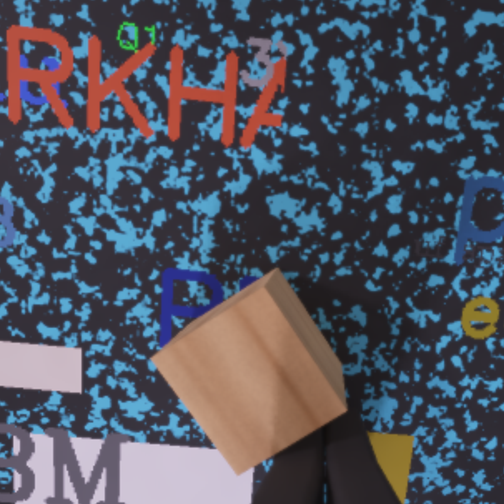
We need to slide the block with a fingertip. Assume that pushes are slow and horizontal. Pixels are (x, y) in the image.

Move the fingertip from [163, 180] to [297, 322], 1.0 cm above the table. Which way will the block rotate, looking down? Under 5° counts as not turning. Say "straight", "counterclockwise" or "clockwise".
clockwise
